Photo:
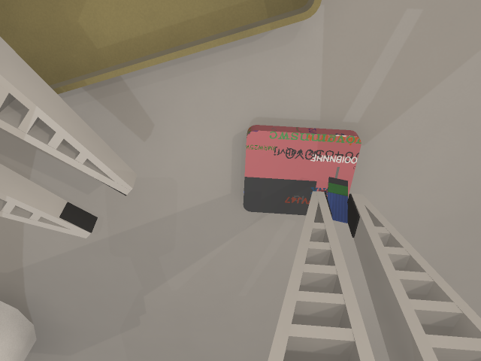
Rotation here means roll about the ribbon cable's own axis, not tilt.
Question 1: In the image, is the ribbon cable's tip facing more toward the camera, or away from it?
Away
